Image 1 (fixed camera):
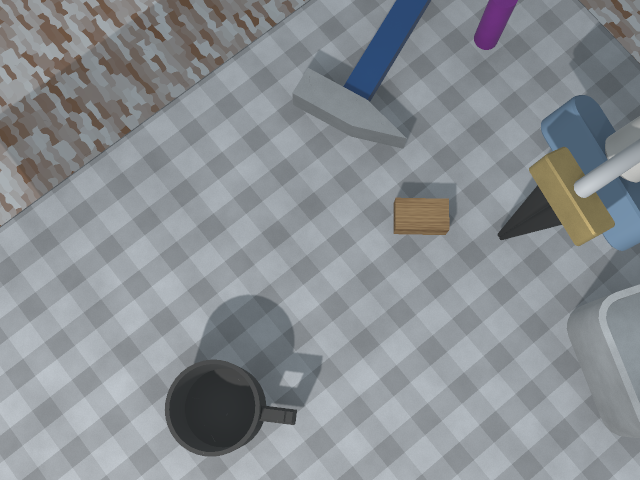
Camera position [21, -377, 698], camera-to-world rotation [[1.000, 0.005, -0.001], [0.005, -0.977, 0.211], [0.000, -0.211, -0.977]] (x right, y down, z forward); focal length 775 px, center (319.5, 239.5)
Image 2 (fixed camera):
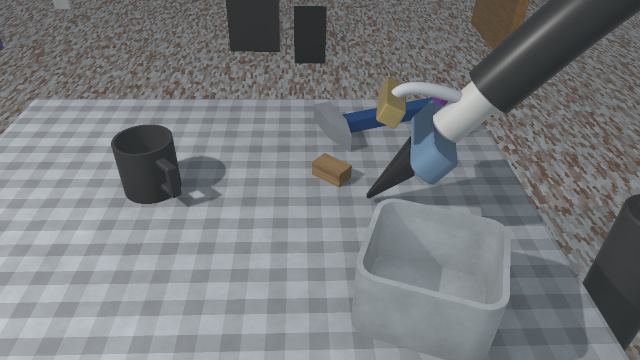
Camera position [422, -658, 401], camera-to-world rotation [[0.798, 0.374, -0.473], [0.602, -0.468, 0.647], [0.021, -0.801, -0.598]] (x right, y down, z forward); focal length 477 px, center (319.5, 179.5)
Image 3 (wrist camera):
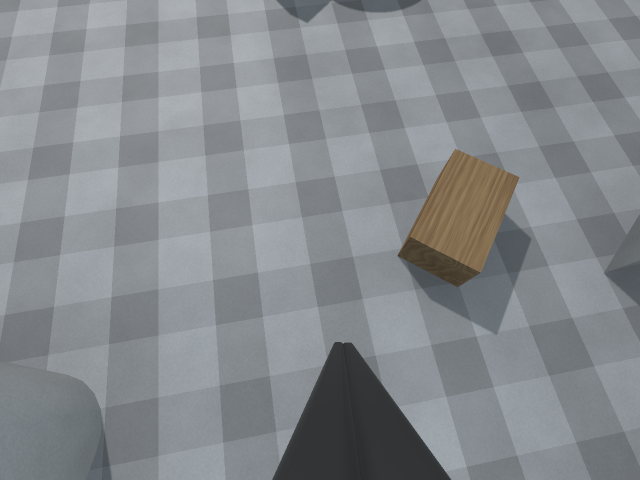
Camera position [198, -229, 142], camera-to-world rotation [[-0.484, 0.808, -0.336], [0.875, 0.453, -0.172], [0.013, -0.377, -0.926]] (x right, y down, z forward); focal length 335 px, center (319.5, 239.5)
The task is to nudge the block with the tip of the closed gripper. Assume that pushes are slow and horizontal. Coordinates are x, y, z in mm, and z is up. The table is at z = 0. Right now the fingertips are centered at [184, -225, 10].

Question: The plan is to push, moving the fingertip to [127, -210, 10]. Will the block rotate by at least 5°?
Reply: No

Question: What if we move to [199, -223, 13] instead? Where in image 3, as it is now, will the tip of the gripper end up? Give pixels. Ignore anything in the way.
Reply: [329, 387]

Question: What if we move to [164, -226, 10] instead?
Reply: [365, 298]

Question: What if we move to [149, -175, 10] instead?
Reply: [499, 329]
